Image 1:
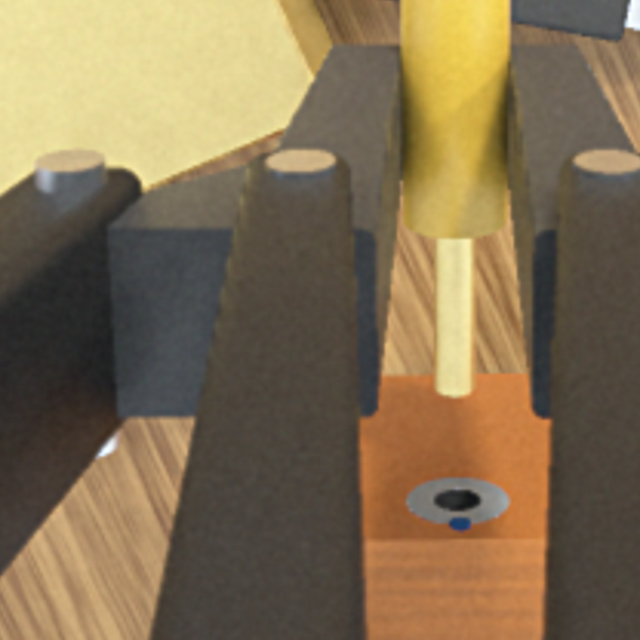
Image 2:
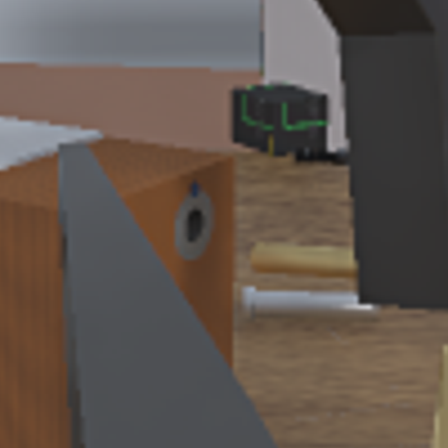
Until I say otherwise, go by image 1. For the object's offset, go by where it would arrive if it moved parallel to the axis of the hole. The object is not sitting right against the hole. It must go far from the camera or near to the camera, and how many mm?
Near to the camera, by 3.0 mm.
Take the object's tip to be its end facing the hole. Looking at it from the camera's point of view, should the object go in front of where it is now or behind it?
front
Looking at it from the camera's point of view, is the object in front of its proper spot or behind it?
behind
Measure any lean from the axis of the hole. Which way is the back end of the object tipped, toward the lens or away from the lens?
Toward the lens
